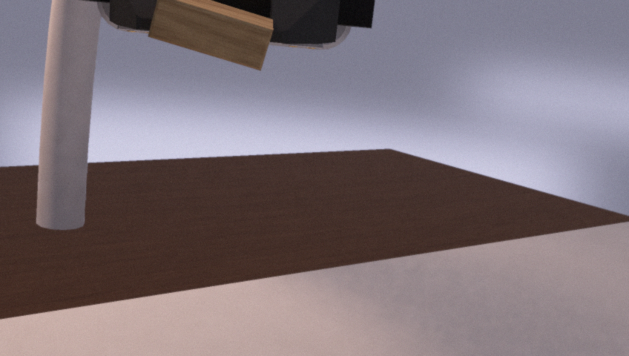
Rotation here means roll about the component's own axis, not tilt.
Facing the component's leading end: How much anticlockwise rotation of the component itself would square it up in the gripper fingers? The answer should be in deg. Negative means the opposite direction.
12
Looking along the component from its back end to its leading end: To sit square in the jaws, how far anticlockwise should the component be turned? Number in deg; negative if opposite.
-12
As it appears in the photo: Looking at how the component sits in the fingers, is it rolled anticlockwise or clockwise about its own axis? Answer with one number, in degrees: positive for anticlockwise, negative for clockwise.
-12
